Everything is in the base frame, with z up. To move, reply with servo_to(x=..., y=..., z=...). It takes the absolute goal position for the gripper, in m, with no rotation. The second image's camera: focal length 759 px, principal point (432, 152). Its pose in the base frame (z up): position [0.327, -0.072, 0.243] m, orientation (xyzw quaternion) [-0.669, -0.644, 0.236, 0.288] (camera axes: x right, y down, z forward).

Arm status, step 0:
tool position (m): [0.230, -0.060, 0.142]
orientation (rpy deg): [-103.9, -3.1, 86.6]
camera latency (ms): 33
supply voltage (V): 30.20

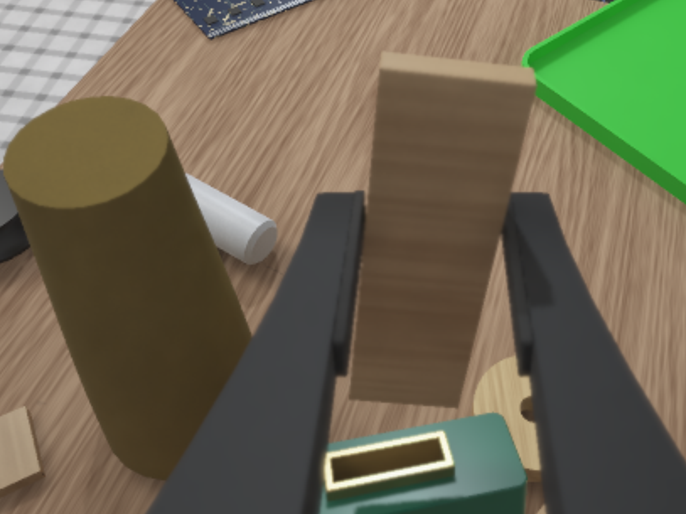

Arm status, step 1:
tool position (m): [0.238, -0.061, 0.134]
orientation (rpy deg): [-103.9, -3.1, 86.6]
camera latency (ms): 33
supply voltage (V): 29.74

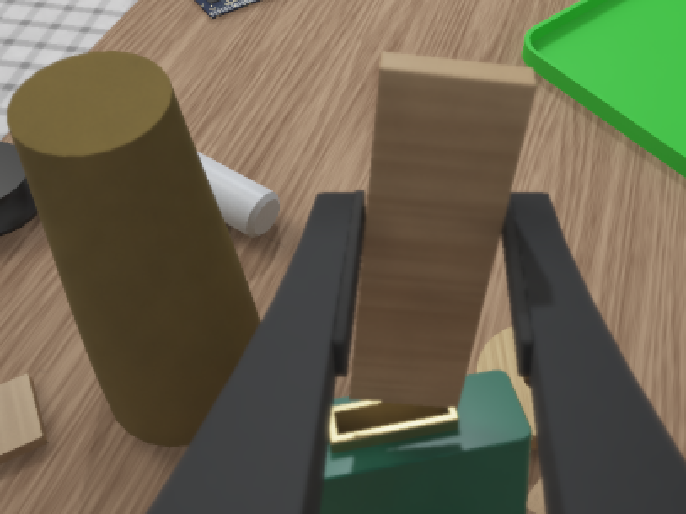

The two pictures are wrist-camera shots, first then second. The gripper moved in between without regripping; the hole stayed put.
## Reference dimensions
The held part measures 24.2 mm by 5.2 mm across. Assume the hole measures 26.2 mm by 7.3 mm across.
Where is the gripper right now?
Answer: [0.238, -0.061, 0.134]

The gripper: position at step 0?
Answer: [0.230, -0.060, 0.142]
